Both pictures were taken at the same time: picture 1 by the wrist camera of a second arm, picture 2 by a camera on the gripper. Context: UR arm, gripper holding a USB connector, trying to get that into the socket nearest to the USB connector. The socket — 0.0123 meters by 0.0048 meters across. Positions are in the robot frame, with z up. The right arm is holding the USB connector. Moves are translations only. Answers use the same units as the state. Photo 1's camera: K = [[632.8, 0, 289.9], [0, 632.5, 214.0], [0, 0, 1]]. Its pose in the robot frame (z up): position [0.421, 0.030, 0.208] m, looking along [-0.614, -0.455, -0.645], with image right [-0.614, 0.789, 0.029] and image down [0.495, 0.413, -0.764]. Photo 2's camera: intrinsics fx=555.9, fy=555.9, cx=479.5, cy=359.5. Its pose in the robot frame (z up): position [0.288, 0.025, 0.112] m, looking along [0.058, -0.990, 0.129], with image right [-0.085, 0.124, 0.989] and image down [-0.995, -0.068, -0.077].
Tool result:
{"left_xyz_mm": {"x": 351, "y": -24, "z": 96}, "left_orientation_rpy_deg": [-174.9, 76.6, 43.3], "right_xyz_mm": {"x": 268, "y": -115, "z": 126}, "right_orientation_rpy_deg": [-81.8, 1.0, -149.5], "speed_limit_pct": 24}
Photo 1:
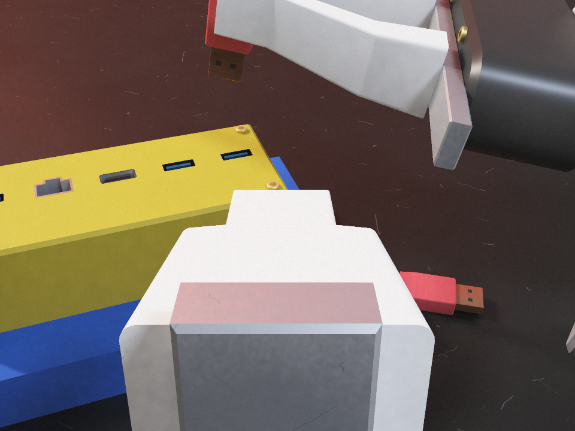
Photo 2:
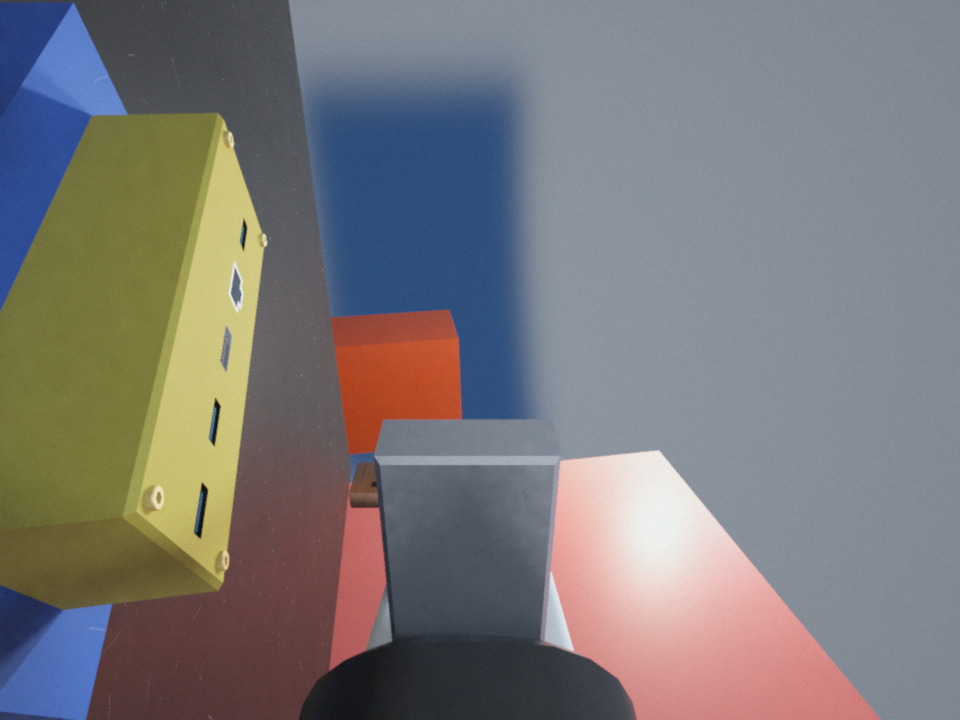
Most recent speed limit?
24%
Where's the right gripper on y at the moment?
-115
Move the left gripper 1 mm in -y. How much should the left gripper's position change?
{"x": 0, "y": -1, "z": 0}
